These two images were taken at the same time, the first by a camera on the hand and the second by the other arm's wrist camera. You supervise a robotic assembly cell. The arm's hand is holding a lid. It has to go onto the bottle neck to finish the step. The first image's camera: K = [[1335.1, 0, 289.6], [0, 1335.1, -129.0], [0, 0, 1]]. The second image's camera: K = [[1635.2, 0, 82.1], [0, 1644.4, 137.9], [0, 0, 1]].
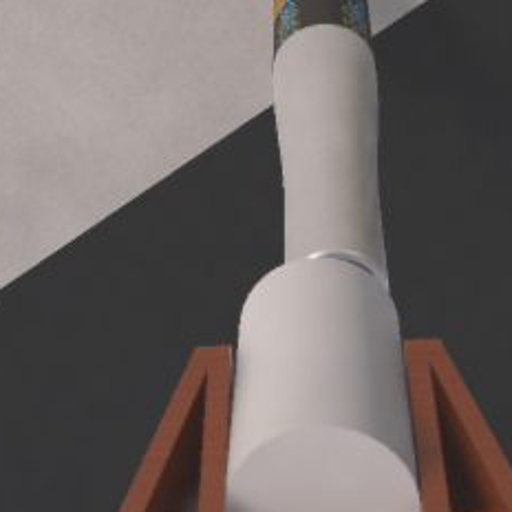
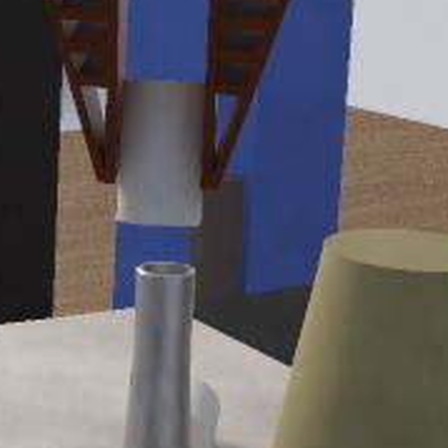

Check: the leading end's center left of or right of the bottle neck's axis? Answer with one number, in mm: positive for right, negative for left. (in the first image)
-2.2

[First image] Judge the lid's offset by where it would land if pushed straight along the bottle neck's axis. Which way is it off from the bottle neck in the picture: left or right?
Left

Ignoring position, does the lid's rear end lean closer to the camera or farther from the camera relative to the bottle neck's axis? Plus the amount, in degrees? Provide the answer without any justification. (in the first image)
Closer, 10°

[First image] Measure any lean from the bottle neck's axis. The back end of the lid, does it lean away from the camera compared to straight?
No

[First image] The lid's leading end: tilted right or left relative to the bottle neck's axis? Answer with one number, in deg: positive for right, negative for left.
1

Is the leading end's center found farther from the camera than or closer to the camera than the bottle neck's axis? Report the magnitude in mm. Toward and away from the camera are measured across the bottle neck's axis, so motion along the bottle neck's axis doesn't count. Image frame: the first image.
Closer, 2.9 mm
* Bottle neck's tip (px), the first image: [337, 293]
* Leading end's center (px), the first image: [319, 327]
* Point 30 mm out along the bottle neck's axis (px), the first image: [349, 509]
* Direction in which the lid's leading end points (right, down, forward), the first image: [0.01, -0.23, 0.97]
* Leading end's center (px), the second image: [158, 222]
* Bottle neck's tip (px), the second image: [166, 268]
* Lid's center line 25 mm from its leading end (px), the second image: [164, 99]
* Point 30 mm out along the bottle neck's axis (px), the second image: [173, 122]
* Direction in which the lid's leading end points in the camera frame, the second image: [-0.05, 1.00, 0.02]
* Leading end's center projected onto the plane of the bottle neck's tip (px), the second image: [156, 264]
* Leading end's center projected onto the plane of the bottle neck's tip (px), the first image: [317, 273]

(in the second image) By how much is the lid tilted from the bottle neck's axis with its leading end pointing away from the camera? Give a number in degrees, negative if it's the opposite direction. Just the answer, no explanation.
-10

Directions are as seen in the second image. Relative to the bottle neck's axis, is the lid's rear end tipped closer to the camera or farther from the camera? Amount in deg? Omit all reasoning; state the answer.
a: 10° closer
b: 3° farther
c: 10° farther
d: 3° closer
c

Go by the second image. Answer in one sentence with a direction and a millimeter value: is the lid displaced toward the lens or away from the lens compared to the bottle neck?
It is displaced 3.0 mm away from the lens.

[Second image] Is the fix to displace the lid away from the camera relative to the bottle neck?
No
